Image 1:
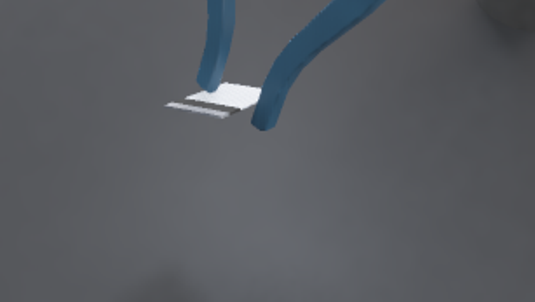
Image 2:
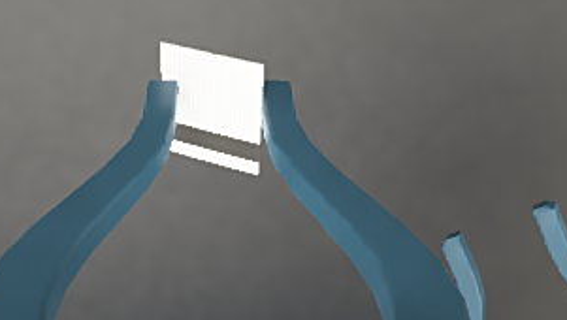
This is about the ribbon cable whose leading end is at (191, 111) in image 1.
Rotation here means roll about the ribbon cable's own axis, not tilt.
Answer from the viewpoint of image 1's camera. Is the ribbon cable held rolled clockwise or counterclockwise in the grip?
Counterclockwise
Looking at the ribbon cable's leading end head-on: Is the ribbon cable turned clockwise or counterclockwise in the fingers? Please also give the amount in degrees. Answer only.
Counterclockwise, 25°
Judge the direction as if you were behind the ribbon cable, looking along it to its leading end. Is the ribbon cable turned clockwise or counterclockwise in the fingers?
Clockwise
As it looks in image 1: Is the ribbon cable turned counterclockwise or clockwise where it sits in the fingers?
Counterclockwise
